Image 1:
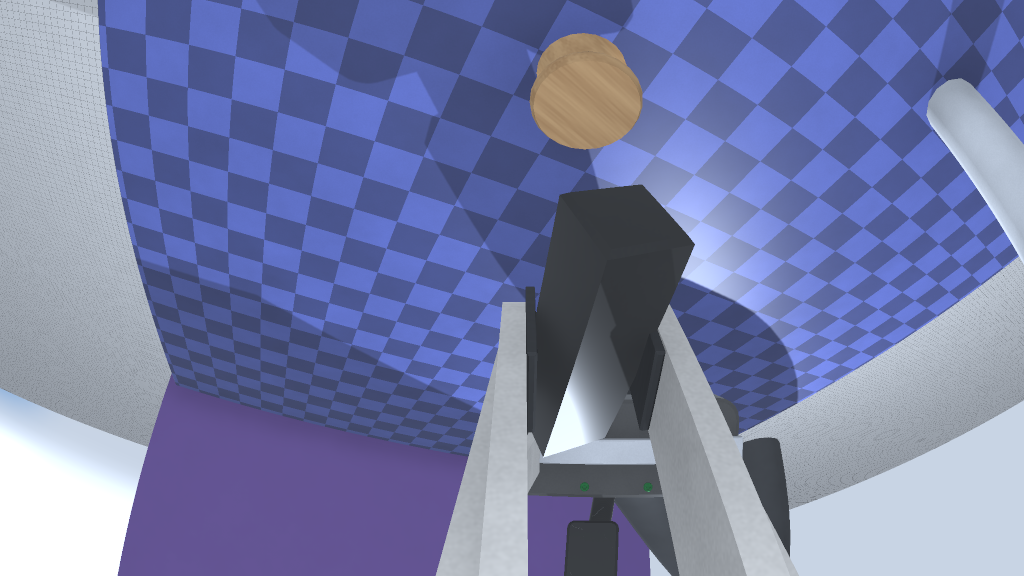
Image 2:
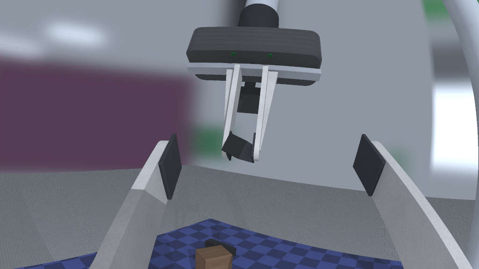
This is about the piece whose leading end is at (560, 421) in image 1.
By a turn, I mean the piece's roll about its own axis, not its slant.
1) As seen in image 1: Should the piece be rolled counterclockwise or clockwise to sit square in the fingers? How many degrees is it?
clockwise, 21 degrees
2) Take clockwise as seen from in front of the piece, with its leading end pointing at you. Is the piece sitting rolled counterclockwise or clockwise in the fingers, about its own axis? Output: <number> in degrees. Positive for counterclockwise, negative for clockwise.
-21
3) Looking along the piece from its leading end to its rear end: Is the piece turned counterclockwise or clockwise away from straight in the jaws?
clockwise
